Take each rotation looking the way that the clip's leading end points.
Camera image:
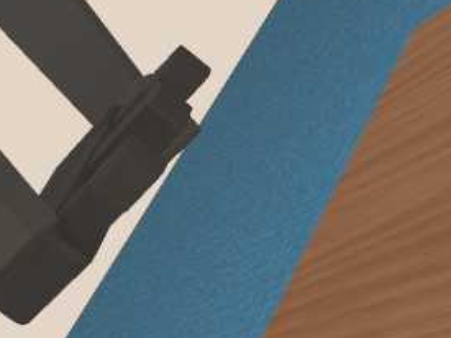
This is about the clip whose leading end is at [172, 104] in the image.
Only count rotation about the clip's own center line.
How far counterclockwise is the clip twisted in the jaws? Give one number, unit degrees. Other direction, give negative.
-19
